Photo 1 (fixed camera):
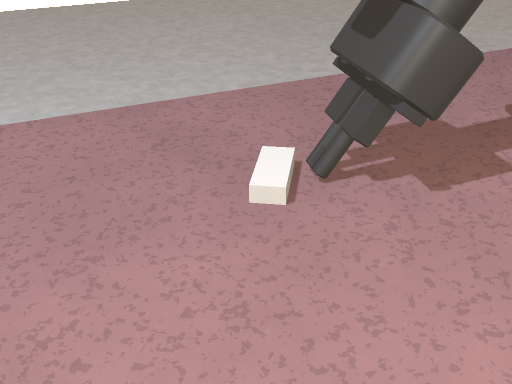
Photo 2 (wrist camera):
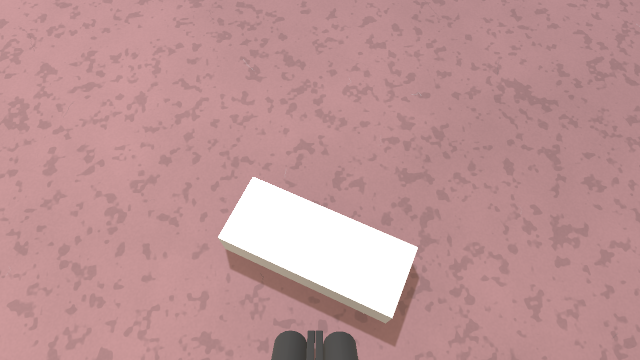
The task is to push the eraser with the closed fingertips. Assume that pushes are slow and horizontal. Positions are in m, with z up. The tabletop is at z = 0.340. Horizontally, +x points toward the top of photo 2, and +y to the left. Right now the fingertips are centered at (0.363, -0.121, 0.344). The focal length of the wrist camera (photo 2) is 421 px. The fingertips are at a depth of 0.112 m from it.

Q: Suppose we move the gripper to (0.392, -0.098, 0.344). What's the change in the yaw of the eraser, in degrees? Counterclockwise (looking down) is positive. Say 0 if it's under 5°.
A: -14

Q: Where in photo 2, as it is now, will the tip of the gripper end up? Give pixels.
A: (236, 243)

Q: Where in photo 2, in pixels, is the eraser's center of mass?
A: (317, 248)

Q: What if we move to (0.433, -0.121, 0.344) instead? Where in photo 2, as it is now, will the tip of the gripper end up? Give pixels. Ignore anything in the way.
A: (316, 123)

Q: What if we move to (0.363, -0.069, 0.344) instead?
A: (119, 346)
